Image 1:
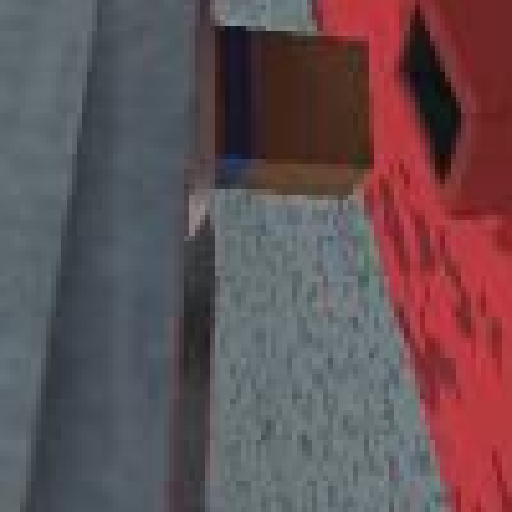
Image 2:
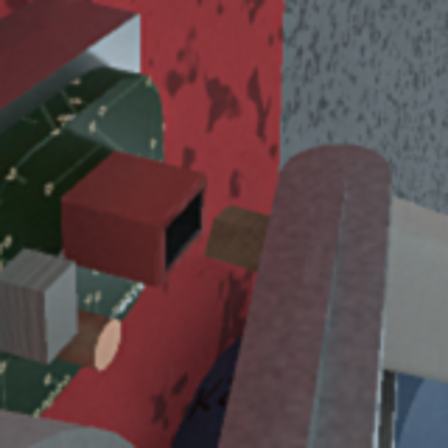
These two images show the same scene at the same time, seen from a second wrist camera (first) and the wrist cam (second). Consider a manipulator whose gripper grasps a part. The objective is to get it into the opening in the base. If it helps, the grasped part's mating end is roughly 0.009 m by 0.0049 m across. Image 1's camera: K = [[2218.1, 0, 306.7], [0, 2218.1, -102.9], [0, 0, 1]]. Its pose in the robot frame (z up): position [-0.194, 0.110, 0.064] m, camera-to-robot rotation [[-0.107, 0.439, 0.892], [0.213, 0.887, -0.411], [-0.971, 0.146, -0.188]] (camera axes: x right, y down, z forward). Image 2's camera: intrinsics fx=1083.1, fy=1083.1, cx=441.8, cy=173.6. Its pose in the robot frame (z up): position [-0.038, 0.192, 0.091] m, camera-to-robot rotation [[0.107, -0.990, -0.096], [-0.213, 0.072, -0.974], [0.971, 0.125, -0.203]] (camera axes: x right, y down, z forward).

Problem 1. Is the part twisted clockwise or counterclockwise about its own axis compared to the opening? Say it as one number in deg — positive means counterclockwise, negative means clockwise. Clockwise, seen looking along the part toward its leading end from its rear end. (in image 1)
-20

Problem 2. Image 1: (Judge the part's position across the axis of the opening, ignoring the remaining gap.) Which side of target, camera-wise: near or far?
Far.

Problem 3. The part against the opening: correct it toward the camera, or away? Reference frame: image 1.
toward the camera

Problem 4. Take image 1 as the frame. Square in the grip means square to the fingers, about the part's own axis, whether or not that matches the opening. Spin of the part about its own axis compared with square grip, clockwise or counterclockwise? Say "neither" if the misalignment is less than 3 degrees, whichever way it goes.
Clockwise

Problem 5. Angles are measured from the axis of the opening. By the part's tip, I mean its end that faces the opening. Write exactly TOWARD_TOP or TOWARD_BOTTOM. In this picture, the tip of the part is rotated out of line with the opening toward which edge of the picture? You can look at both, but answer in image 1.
TOWARD_BOTTOM
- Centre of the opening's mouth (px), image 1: [429, 93]
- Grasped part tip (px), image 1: [359, 119]
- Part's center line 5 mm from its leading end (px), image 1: [284, 112]
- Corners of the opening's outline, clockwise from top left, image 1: [416, 5], [460, 116], [443, 183], [401, 72]
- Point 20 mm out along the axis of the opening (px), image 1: [123, 117]
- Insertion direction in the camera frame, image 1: [0.96, -0.05, 0.27]
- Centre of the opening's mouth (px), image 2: [184, 229]
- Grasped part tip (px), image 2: [216, 229]
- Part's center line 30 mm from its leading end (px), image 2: [443, 296]
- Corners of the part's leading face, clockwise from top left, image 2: [213, 218], [229, 205], [220, 238], [203, 254]
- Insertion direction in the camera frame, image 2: [-0.96, -0.23, 0.14]
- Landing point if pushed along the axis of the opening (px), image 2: [183, 220]
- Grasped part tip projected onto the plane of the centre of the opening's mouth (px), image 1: [427, 114]
